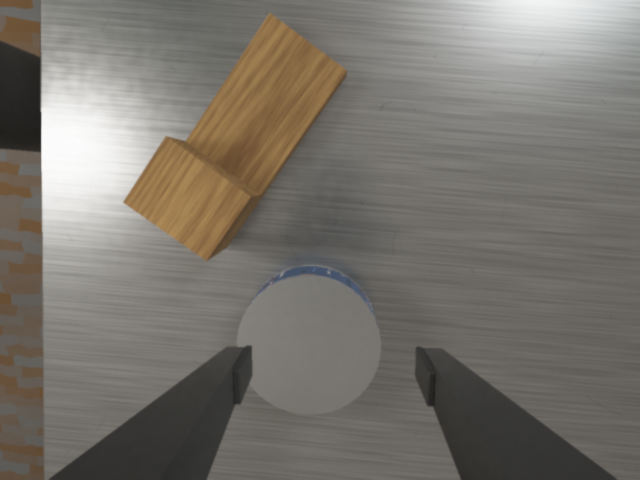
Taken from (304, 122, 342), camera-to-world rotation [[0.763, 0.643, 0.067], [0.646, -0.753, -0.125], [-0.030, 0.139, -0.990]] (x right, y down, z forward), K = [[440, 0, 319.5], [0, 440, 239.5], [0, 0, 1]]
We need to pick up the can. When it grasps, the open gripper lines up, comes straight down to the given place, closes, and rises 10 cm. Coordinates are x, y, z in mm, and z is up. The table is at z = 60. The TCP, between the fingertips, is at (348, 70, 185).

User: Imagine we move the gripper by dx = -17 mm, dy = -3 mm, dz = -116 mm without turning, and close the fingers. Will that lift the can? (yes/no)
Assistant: no

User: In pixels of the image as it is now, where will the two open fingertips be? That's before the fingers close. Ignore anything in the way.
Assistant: (262, 271) and (358, 272)

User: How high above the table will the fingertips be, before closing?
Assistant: 9 mm

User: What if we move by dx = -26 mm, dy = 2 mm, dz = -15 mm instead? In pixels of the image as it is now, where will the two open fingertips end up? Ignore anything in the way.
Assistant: (213, 302) and (363, 302)

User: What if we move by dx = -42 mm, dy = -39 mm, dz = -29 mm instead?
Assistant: (136, 339) and (272, 340)

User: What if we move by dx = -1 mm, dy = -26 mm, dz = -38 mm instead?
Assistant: (231, 364) and (361, 366)

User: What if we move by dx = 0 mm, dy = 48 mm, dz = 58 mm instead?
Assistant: (337, 312) and (603, 313)

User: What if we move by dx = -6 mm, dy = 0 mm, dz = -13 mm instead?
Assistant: (246, 337) and (397, 337)

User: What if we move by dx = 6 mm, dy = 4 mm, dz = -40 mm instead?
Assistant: (282, 327) and (414, 328)

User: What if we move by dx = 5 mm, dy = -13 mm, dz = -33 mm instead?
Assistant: (256, 358) and (390, 359)

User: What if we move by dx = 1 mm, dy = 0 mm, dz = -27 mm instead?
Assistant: (265, 336) and (405, 337)
